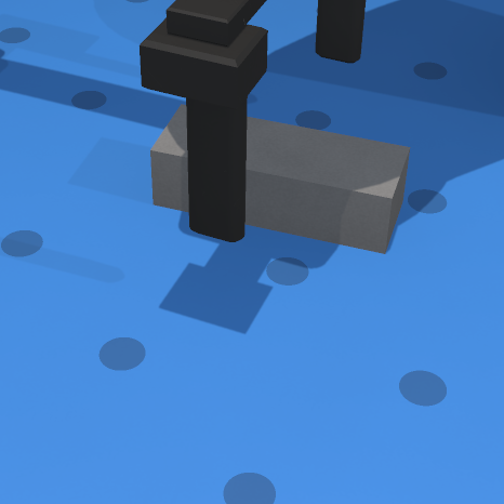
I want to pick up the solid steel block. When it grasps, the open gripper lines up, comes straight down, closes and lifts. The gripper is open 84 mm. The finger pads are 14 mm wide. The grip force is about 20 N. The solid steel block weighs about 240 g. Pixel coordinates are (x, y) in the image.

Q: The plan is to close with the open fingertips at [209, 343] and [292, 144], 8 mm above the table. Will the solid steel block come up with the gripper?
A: Yes.
